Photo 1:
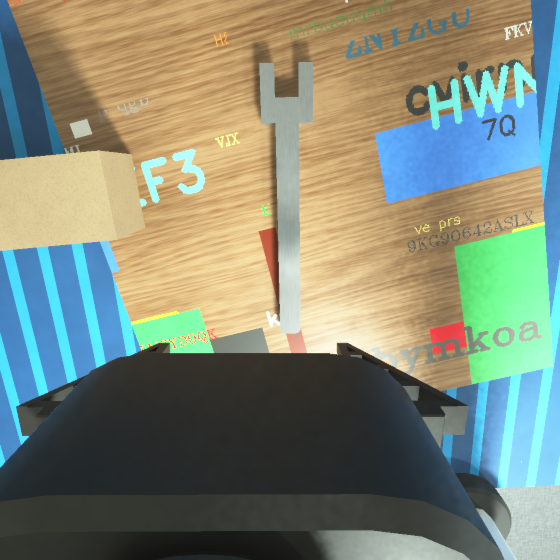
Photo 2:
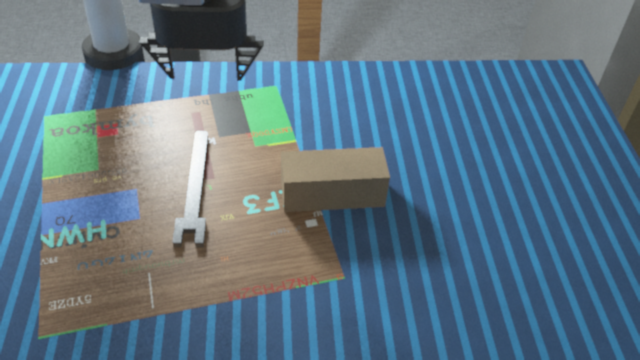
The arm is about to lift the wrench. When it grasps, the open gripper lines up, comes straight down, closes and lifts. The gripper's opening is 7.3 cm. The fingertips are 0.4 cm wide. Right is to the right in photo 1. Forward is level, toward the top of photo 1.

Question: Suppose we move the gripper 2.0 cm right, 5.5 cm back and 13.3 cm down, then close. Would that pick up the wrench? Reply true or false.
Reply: false

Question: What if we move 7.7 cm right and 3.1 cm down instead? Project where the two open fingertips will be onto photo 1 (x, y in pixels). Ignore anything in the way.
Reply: [335, 319] and [475, 319]

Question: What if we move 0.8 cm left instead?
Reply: [151, 346] and [318, 346]

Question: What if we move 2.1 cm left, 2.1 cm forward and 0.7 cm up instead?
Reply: [108, 306] and [288, 307]

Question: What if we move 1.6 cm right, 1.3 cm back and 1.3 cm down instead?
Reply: [212, 359] and [363, 359]
